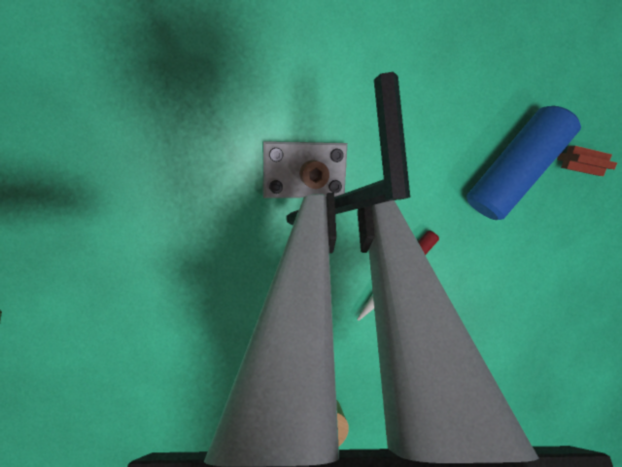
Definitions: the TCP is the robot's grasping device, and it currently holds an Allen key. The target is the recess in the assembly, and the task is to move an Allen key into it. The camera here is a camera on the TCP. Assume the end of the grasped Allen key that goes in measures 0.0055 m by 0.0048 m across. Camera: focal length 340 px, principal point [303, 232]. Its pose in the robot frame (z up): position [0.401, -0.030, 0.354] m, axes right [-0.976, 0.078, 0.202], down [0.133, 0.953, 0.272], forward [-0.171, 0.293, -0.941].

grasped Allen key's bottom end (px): [291, 218]
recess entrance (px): [316, 175]
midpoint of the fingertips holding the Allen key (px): [346, 201]
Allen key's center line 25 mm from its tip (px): [314, 211]
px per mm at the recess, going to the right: 2.2
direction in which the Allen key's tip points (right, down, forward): [-0.37, 0.06, 0.93]
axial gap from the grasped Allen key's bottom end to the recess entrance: 9.5 mm
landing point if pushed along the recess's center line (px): [287, 213]
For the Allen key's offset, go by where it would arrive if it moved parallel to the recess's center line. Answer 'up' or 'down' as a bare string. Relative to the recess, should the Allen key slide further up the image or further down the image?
up
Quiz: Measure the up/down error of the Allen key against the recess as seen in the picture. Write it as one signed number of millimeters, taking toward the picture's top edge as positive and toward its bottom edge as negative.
-17.0 mm
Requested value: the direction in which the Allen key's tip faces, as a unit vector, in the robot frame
[0.21, 0.30, -0.93]
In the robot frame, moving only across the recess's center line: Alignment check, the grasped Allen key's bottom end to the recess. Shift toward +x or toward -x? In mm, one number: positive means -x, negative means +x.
14.3
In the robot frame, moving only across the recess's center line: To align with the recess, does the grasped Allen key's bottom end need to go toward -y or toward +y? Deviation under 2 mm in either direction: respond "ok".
-y
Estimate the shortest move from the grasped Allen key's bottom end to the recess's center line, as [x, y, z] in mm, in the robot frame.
[-14.3, -15.9, 0.0]
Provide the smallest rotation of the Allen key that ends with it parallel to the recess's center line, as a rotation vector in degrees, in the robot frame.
[-18, 12, 0]
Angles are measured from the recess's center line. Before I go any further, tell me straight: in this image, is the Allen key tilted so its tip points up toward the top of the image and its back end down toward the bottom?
No
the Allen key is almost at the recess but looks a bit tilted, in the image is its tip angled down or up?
its tip is angled down.
